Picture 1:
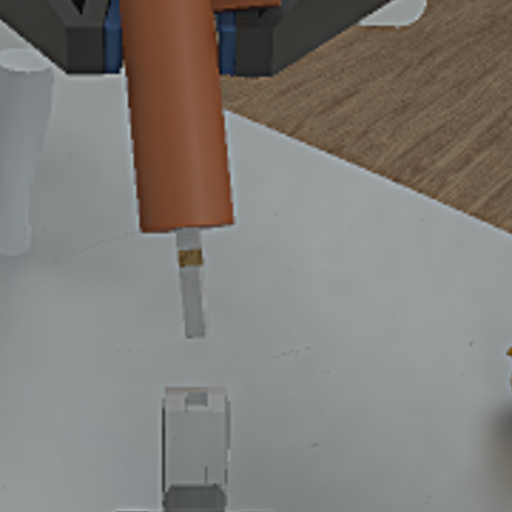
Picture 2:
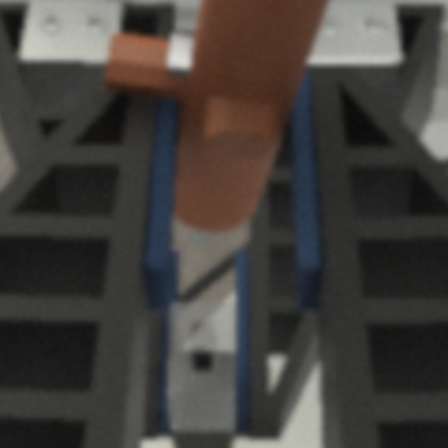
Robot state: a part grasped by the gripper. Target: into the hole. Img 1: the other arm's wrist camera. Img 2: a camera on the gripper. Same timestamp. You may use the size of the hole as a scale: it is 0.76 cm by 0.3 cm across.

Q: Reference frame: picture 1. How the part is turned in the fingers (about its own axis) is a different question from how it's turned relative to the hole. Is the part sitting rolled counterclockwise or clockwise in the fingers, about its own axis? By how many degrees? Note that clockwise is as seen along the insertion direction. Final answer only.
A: Clockwise, 5°
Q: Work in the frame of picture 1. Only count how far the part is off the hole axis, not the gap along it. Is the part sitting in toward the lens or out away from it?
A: in
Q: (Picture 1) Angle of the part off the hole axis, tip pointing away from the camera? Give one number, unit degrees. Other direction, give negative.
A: -9
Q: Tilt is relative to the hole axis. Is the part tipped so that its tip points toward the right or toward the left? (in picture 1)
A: Its tip points toward the right.
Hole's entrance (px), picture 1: [196, 398]
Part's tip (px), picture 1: [198, 335]
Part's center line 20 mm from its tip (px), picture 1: [183, 181]
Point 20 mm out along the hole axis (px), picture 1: [197, 259]
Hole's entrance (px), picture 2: [202, 346]
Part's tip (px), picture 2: [202, 220]
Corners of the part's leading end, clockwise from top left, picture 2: [195, 195], [213, 198], [208, 245], [190, 243]
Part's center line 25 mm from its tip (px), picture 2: [222, 149]
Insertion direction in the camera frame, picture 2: [0.01, 0.68, 0.73]
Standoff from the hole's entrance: 12 mm
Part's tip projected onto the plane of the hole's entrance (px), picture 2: [202, 260]
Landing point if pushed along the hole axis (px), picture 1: [197, 424]
